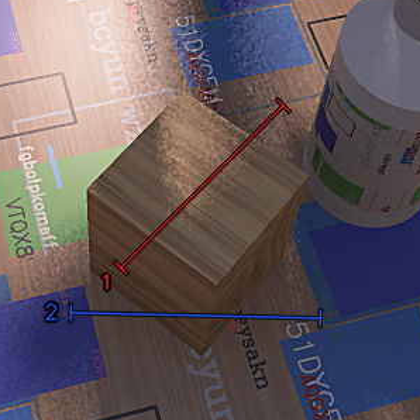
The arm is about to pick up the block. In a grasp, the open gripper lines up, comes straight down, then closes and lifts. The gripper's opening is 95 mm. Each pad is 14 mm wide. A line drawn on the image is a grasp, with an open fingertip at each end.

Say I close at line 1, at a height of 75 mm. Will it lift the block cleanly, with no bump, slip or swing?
No
